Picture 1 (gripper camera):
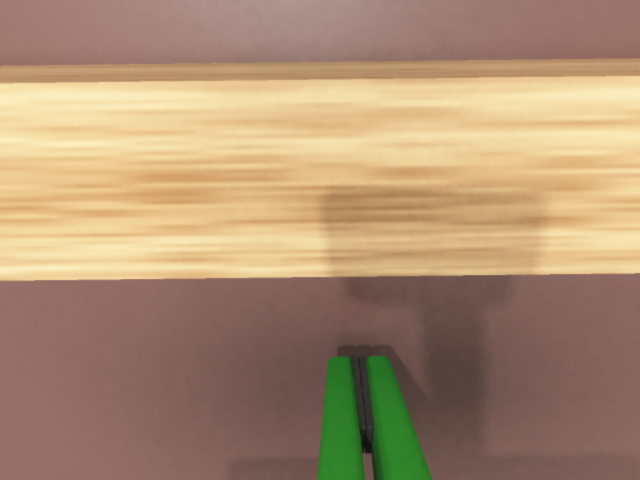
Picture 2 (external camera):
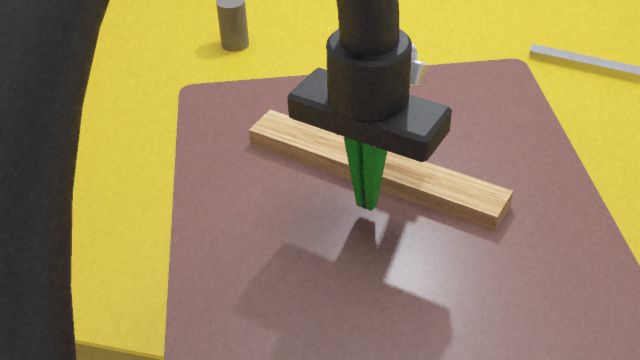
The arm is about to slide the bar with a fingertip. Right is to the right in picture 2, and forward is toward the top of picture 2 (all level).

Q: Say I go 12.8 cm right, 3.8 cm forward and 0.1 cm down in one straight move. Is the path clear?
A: No.
